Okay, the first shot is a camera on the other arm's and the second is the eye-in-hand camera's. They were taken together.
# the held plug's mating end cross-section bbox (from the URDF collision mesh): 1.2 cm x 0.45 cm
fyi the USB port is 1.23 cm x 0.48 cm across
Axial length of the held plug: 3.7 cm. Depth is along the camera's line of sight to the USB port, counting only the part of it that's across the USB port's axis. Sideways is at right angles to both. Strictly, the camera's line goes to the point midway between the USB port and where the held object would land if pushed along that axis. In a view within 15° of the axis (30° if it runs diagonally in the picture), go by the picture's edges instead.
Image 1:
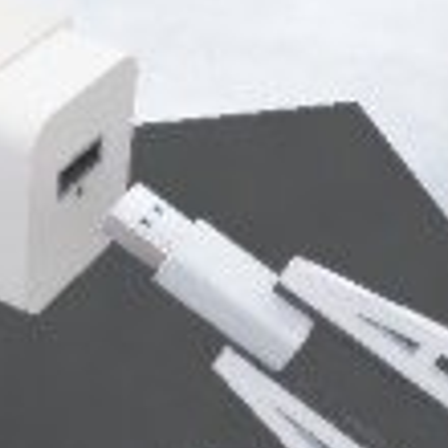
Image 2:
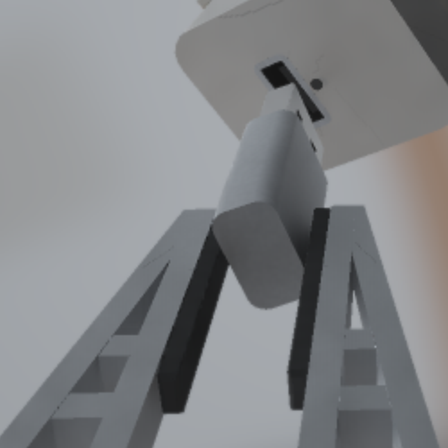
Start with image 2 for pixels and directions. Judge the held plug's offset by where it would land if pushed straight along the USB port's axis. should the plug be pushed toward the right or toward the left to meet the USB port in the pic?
toward the left
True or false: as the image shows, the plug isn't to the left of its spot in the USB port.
True
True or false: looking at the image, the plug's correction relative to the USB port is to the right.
False
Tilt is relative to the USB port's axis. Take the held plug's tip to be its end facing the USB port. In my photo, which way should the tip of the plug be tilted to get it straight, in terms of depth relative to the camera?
Toward the camera
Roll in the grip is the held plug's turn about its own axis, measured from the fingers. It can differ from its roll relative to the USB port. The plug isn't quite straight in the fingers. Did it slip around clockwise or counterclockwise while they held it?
It slipped around counterclockwise, 19 degrees.
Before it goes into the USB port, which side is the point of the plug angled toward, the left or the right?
It's angled toward the left.
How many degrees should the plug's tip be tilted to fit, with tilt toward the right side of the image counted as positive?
7°
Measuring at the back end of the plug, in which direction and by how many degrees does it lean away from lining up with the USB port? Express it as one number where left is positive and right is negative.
-7°
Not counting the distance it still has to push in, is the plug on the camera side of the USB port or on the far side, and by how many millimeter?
On the camera side, 3.0 mm.
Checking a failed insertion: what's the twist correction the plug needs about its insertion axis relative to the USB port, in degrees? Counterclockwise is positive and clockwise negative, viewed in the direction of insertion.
11°
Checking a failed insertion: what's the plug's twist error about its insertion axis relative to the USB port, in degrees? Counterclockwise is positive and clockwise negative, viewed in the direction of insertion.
-11°
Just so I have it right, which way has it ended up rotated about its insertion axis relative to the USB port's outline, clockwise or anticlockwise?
Clockwise
